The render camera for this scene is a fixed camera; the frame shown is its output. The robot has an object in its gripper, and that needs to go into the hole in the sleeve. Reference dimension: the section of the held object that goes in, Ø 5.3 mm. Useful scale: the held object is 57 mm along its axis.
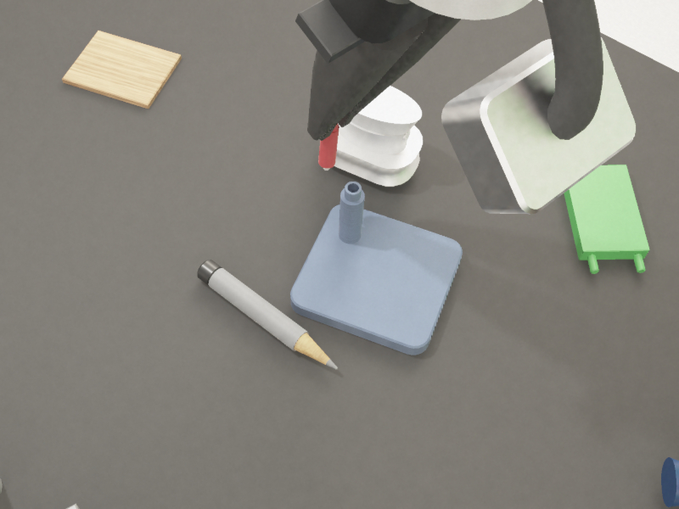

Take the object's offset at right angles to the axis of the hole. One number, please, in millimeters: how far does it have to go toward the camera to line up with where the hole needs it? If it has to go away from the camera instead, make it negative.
+11.2 mm

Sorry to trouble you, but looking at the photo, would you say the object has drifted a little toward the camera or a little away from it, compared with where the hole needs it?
away

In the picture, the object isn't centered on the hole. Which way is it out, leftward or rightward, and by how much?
Leftward, 14.1 mm

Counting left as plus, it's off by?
14.1 mm

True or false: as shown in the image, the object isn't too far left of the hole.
False

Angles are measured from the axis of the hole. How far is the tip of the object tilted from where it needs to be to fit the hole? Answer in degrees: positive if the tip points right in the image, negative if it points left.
-3°

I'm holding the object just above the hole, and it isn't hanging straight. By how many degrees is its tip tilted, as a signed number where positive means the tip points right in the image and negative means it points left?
-3°
